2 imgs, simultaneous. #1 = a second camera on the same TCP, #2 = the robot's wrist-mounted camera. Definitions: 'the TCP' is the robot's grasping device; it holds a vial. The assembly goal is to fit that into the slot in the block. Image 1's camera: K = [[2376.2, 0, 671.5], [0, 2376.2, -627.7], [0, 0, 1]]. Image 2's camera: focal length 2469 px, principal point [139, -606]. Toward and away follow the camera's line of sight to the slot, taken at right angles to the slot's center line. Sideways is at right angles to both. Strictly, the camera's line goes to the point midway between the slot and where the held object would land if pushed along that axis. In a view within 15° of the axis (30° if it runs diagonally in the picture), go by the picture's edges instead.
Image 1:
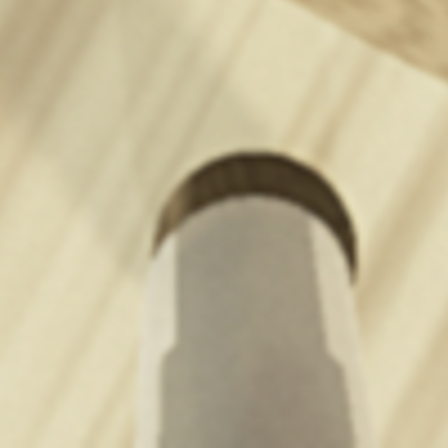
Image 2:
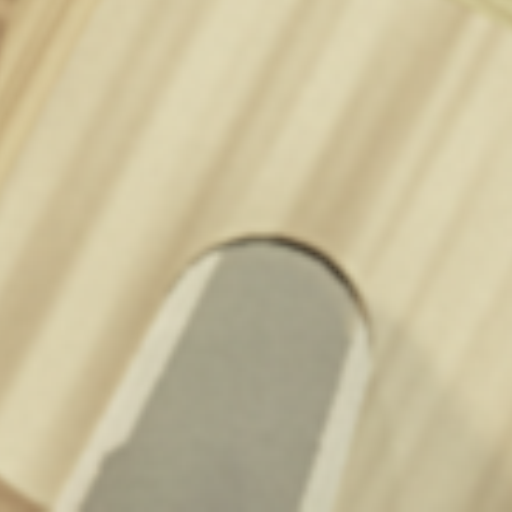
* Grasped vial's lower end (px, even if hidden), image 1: [246, 294]
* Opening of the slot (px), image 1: [255, 253]
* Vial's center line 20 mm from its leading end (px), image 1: [254, 423]
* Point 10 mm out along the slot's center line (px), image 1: [228, 309]
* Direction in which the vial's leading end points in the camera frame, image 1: [-0.20, -0.01, 0.98]
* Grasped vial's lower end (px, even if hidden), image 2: [265, 343]
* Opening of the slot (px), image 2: [264, 342]
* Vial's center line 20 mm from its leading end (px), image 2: [214, 471]
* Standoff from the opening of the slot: 3.9 mm
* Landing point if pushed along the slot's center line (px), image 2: [262, 321]
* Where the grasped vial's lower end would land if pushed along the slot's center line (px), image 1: [256, 273]
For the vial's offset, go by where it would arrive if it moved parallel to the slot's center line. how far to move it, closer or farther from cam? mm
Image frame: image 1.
closer, 1.2 mm
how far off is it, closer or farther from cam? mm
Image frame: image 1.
farther, 1.2 mm
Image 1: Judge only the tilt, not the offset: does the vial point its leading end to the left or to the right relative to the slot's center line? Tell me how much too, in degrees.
Left, 11°
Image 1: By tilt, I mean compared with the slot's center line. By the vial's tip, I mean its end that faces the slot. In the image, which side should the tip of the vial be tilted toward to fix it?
Right
